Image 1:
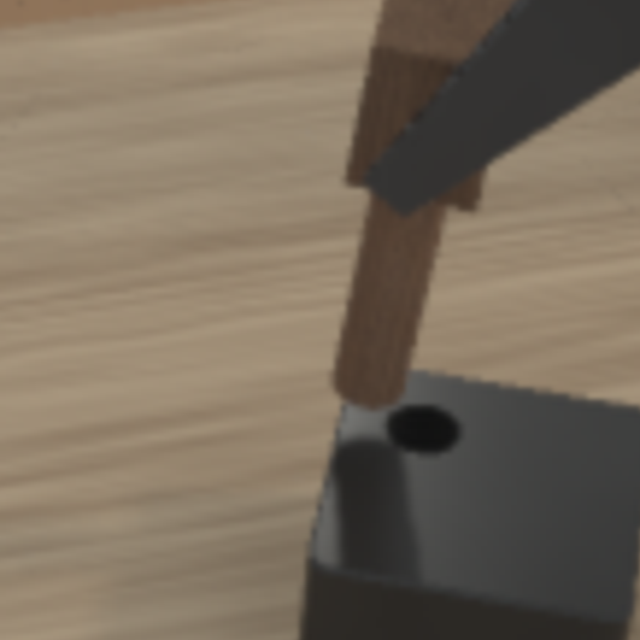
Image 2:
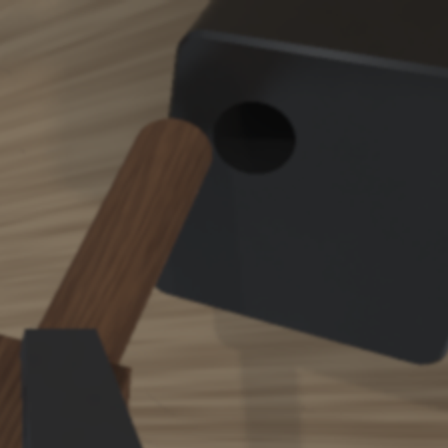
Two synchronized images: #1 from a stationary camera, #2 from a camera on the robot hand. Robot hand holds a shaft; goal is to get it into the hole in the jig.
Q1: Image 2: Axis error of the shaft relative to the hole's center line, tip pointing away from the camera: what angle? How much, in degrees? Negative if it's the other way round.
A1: -3
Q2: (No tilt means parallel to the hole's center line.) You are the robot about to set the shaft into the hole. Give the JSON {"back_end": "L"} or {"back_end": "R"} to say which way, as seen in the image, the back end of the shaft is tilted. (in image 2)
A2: {"back_end": "R"}
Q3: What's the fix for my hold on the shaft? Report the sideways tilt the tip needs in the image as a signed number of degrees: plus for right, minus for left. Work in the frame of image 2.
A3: 6°
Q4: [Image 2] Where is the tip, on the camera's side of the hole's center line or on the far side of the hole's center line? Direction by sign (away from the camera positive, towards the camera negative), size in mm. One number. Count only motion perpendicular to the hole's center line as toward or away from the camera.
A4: 3.8
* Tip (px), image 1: (368, 382)
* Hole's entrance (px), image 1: (423, 428)
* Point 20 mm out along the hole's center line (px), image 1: (433, 351)
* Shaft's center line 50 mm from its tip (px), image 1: (410, 196)
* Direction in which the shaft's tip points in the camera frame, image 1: [-0.06, 0.70, 0.71]
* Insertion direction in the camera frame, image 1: [-0.01, 0.77, 0.63]
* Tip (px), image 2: (172, 151)
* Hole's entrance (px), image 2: (253, 138)
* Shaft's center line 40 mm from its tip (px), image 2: (97, 306)
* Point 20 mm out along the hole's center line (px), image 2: (214, 202)
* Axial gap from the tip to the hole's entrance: 9.1 mm
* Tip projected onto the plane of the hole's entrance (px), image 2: (191, 124)
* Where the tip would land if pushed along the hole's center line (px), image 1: (363, 417)
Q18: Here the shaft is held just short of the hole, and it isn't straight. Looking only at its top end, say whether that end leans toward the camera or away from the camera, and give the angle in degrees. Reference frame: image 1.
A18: Toward the camera, 5°
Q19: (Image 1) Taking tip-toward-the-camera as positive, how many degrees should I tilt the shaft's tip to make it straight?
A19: 5 degrees
